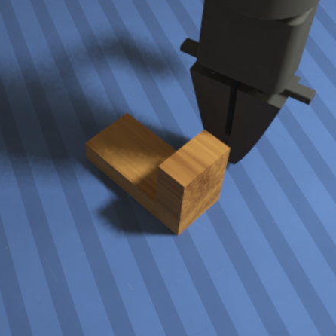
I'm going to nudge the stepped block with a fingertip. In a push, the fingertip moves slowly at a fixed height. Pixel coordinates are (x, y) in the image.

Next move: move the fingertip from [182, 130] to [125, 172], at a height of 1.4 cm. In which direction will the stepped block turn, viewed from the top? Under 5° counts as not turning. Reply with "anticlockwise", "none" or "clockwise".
anticlockwise
